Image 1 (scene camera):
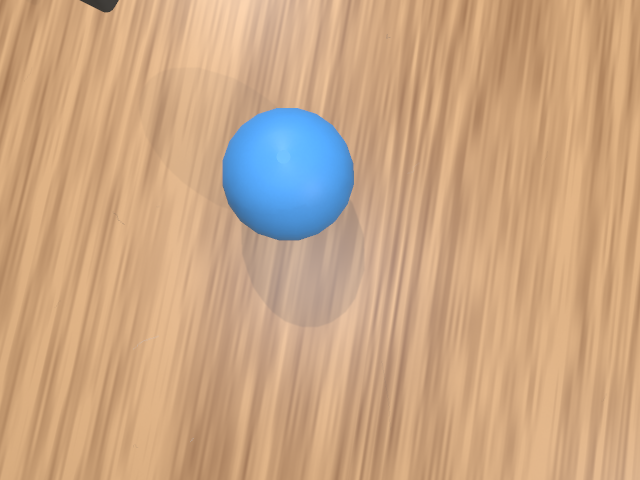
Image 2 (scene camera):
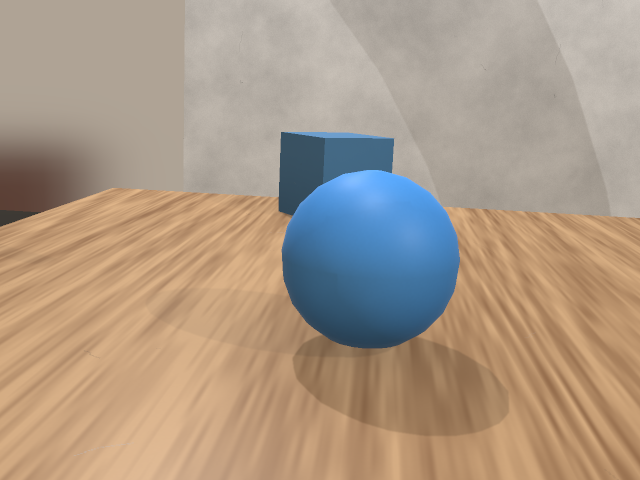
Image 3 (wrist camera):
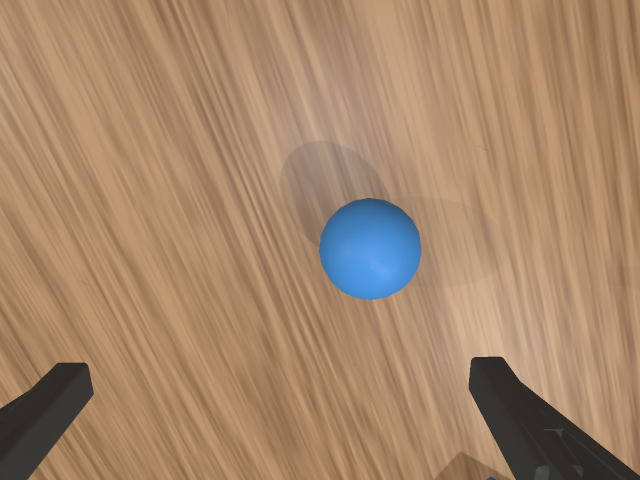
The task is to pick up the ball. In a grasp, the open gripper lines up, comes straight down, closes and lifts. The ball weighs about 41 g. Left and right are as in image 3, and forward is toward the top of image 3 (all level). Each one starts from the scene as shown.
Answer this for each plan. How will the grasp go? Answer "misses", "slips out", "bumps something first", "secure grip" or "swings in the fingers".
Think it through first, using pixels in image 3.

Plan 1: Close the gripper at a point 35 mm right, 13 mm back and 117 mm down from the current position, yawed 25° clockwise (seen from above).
Open fingertips: (291, 223) and (448, 289)
Their height above the table: 30 mm
Way in: clear.
The fingers overlap it by 20 mm from their tips.
Width at the pads: 48 mm
Once gripped, the pads press on it about 10° from head-on.
Weight: about 41 g
Center of mass: (369, 248), 2 mm horizontally from the middle of where it's gripped
The pads can hold that.
Answer: secure grip

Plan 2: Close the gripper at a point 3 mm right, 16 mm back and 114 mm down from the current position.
Open fingertips: (220, 266) and (396, 264)
Their height above the table: 34 mm
Way in: a finger hits the ball at (402, 266).
Answer: bumps something first

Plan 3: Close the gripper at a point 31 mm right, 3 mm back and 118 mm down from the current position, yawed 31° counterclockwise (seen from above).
Open fingertips: (291, 281) and (444, 191)
Their height above the table: 30 mm
Way in: clear.
The fingers overlap it by 20 mm from their tips.
Width at the pads: 48 mm
Once gripped, the pads press on it about 15° from head-on.
Weight: about 41 g
Center of mass: (369, 248), 8 mm horizontally from the middle of where it's gripped
The pads can hold that.
Answer: secure grip

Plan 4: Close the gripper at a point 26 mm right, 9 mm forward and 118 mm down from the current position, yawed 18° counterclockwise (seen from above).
Open fingertips: (271, 241) and (441, 185)
Their height above the table: 29 mm
Way in: clear.
The fingers overlap it by 14 mm from their tips.
They meet a corner or a slope.
That's too steep for friction to hold.
Answer: slips out

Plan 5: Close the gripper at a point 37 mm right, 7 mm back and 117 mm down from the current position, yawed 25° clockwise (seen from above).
Open fingertips: (295, 210) and (454, 278)
Their height above the table: 31 mm
Way in: clear.
The fingers overlap it by 20 mm from their tips.
Width at the pads: 48 mm
Once gripped, the pads press on it about 10° from head-on.
Weight: about 41 g
Center of mass: (369, 248), 5 mm horizontally from the middle of where it's gripped
The pads can hold that.
Answer: secure grip

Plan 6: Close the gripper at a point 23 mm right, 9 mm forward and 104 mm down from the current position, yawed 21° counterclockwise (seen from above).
Open fingertips: (262, 255) and (442, 186)
Their height above the table: 44 mm
Way in: clear.
Between the pads: nothing. They close 2 mm to the side of it.
Answer: misses
